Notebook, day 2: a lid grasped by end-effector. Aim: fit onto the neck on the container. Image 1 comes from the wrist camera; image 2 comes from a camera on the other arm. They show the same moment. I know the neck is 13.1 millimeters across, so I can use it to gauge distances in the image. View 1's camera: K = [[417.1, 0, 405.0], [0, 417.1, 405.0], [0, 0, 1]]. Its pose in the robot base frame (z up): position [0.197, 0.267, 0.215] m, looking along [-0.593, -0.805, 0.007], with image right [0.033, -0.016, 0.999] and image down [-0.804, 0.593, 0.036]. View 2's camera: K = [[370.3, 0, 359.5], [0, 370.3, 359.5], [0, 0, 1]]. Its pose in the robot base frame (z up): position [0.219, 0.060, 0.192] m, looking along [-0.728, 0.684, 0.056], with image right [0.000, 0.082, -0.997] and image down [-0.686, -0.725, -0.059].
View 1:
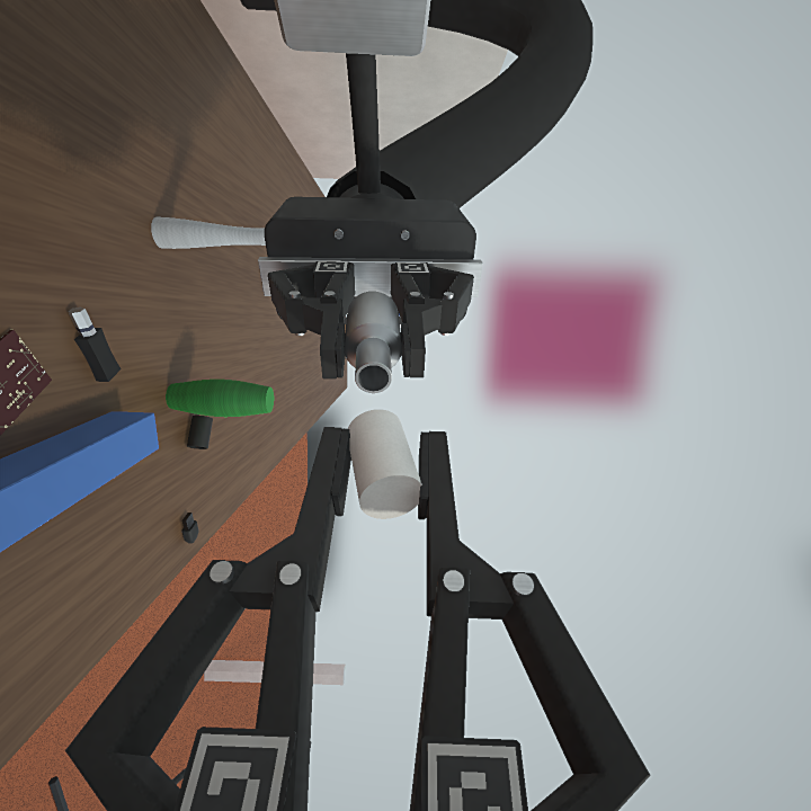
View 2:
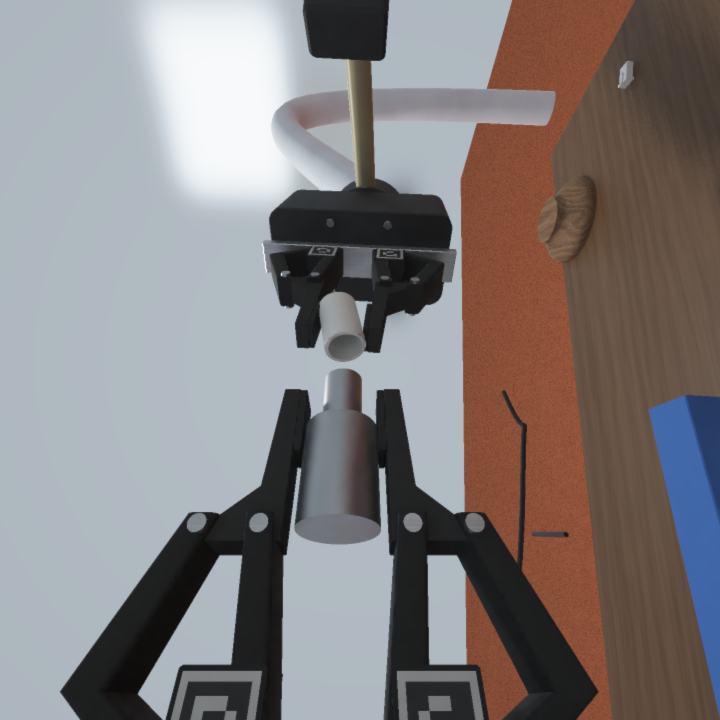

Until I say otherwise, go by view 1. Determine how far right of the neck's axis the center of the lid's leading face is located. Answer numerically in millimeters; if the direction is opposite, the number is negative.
+0.2
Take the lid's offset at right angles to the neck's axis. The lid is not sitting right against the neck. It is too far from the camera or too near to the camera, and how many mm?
Too far from the camera, by 5.3 mm.
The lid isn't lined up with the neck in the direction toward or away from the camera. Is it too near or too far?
Too far
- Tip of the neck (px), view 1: (373, 378)
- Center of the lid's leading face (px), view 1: (374, 430)
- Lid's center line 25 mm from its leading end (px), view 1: (390, 491)
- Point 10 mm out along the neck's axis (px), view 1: (373, 394)
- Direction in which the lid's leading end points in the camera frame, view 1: [-0.22, -0.61, 0.76]
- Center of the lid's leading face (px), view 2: (345, 347)
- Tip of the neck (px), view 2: (343, 379)
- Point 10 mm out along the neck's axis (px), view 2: (344, 359)
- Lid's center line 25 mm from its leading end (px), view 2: (338, 310)
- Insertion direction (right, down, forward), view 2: [0.00, 0.73, -0.69]
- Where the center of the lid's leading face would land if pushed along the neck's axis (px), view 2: (343, 389)
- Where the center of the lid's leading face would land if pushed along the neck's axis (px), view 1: (374, 390)
